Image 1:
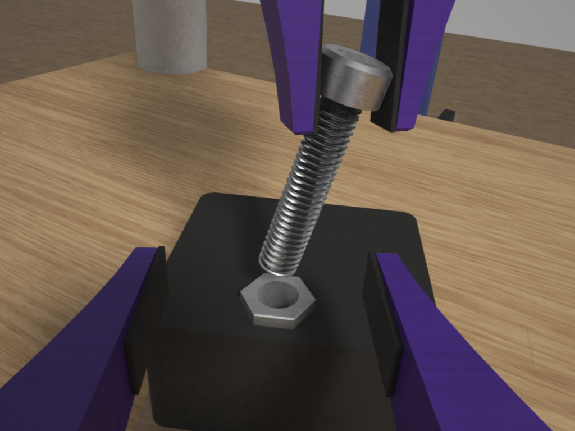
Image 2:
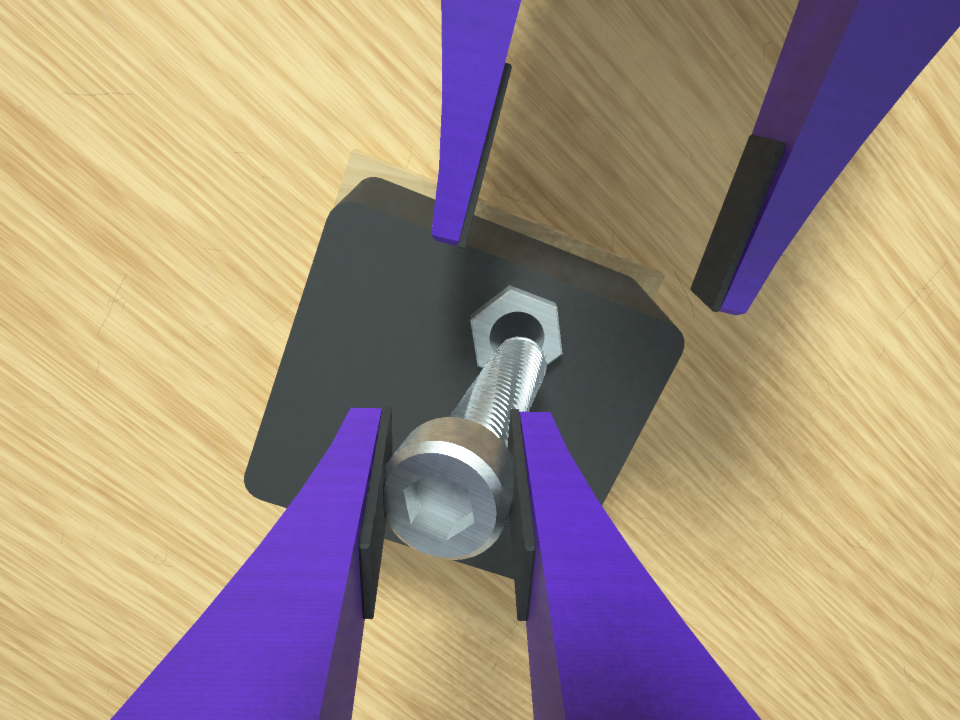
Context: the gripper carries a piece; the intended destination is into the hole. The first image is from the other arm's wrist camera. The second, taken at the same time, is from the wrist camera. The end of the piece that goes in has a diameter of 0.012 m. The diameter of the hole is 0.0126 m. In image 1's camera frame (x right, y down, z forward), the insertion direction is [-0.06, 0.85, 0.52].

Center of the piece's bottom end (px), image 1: (276, 265)
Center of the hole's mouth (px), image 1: (278, 294)
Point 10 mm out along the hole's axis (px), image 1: (279, 267)
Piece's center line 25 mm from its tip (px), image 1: (305, 192)
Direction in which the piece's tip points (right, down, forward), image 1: [-0.31, 0.83, 0.46]
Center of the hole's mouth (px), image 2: (517, 337)
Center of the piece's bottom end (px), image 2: (520, 362)
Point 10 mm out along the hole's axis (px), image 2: (520, 353)
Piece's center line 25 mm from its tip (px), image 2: (496, 404)
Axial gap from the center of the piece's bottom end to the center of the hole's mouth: 0.92 cm
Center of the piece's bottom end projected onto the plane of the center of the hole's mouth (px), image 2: (517, 347)
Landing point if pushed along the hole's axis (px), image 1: (275, 289)
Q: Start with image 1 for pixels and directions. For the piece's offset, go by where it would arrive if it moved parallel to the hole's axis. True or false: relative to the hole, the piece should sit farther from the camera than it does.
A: False
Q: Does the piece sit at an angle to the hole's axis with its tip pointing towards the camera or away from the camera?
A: Towards
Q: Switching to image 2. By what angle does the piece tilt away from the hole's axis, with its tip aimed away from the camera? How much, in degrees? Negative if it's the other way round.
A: 6
